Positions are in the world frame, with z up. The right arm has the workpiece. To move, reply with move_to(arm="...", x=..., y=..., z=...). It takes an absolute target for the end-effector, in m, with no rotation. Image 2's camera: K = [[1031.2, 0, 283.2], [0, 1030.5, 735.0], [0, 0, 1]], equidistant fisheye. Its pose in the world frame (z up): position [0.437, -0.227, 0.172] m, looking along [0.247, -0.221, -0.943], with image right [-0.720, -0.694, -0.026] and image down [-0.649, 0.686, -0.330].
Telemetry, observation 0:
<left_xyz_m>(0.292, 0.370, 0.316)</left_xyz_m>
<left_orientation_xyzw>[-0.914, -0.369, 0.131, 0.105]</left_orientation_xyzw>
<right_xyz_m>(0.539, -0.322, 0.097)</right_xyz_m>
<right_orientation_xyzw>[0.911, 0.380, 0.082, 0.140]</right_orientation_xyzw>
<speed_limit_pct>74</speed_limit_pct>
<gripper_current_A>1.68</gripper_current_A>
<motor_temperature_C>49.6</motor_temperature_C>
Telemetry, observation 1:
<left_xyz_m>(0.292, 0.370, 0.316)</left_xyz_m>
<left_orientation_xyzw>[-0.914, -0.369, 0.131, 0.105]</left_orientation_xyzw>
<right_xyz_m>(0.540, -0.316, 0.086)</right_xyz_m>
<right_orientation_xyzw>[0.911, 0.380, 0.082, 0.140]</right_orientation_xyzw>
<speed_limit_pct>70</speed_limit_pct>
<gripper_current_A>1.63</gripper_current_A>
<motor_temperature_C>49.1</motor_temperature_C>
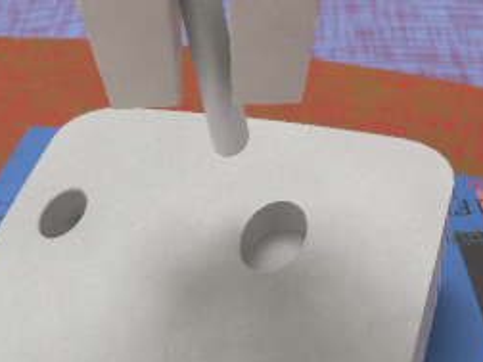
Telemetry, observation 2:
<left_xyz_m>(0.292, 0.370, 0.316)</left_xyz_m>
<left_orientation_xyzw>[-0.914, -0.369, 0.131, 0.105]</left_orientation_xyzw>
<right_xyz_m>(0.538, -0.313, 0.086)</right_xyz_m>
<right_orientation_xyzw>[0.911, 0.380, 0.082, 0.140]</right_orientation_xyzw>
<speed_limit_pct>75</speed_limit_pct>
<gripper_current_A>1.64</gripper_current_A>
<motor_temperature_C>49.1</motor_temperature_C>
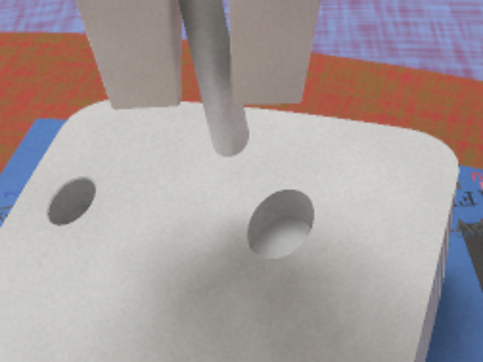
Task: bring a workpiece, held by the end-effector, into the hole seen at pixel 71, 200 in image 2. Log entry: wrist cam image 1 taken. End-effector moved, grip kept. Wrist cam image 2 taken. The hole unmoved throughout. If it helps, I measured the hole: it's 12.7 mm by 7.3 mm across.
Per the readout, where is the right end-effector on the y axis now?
-0.313

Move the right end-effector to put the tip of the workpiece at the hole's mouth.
move_to(arm="right", x=0.562, y=-0.297, z=0.070)

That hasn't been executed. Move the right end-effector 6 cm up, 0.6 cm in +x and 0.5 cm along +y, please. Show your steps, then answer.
Now at (0.538, -0.313, 0.086)
Move by (0.006, 0.005, 0.060)
x: 0.538 + 0.006 = 0.544
y: -0.313 + 0.005 = -0.308
z: 0.086 + 0.060 = 0.146
Answer: move_to(arm="right", x=0.544, y=-0.308, z=0.146)
